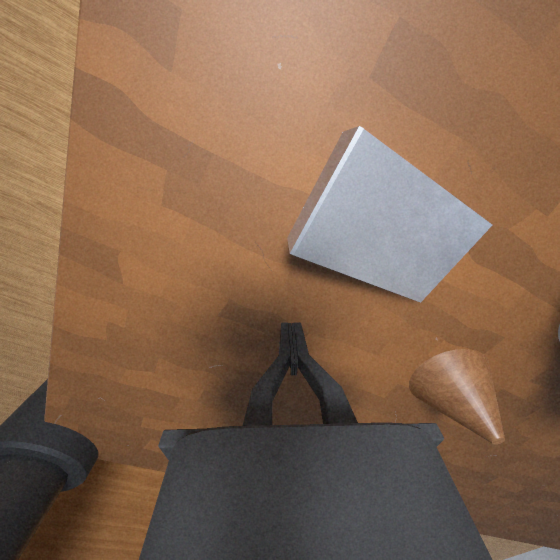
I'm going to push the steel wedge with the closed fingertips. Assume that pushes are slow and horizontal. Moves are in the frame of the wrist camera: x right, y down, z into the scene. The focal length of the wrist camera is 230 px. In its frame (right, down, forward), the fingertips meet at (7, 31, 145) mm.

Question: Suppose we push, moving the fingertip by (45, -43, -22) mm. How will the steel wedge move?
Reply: It slides, and turns counterclockwise by about 20° (seen from above).

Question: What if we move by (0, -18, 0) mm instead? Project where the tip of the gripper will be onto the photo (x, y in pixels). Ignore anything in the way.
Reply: (290, 299)

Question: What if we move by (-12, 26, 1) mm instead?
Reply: (272, 368)
